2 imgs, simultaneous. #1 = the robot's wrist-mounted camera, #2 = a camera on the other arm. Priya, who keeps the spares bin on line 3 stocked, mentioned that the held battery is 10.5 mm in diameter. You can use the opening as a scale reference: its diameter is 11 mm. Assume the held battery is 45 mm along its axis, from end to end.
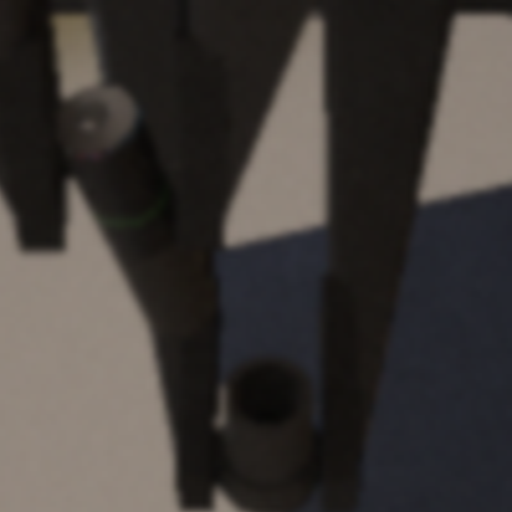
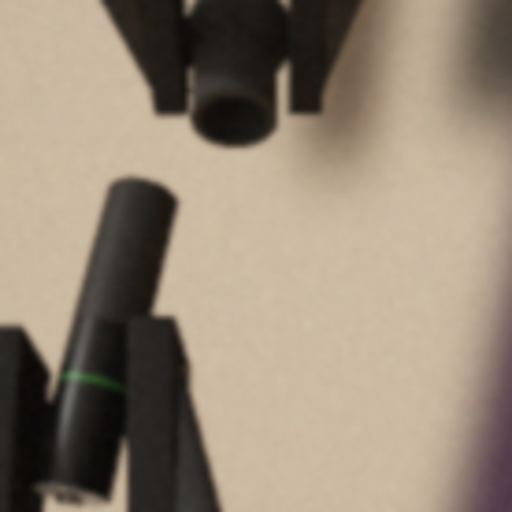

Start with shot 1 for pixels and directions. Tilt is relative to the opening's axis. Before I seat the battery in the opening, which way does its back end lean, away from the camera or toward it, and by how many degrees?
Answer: Toward the camera, by 7 degrees.

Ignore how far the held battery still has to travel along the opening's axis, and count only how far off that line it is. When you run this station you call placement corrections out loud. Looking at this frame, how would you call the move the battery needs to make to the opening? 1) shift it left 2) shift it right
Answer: 2

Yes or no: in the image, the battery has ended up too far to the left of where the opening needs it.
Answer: Yes

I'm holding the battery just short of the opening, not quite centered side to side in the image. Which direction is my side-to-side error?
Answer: Leftward.

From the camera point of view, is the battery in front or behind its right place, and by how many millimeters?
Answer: Behind, 4.2 mm

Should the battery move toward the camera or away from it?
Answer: toward

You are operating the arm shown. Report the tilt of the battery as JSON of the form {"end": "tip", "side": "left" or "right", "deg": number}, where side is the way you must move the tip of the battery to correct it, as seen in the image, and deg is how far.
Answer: {"end": "tip", "side": "left", "deg": 10}
